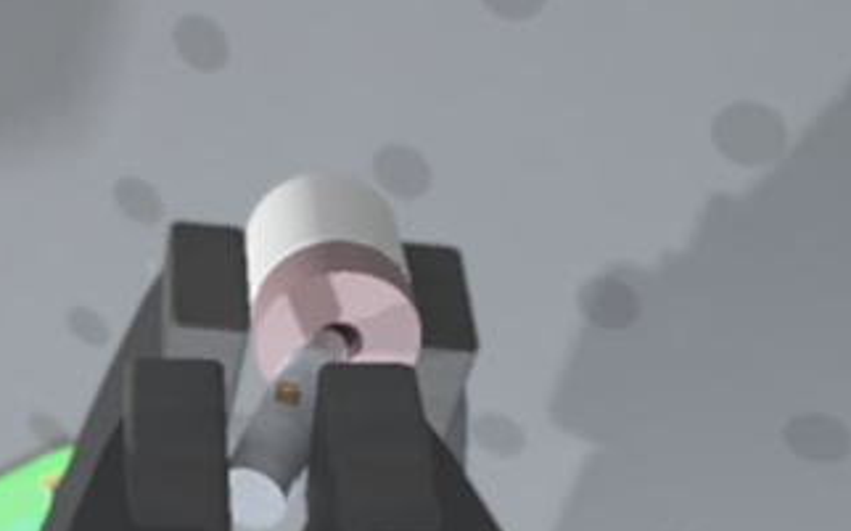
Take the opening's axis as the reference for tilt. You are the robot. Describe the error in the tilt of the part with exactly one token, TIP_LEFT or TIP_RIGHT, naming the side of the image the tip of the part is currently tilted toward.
TIP_RIGHT
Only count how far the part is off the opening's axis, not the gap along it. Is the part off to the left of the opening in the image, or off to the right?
It's off to the left.
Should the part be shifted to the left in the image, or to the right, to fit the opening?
It should be shifted to the right.
